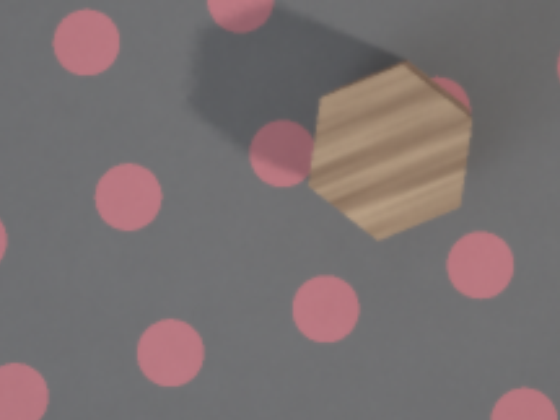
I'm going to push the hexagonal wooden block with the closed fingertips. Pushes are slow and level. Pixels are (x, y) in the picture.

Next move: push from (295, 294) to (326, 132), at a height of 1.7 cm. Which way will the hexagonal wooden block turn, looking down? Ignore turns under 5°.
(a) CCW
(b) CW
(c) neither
b
